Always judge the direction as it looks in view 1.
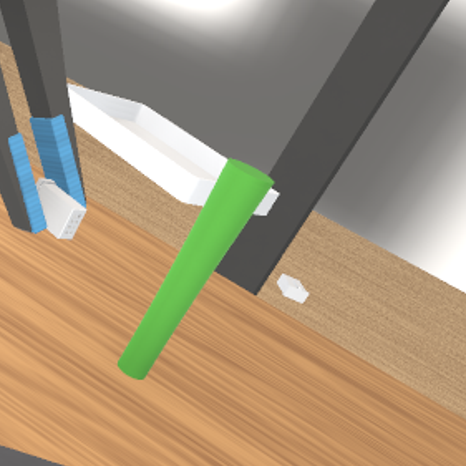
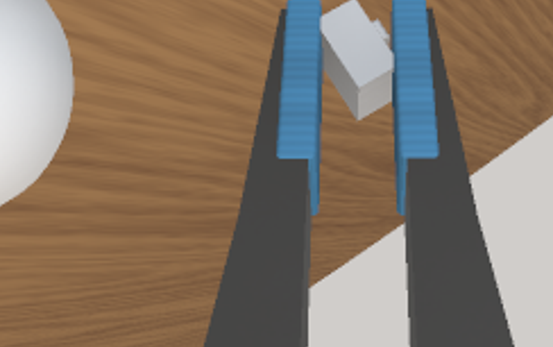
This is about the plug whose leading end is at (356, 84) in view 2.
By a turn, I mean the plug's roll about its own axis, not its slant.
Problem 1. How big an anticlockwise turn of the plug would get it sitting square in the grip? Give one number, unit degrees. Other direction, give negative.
31
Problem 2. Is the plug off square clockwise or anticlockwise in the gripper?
Clockwise
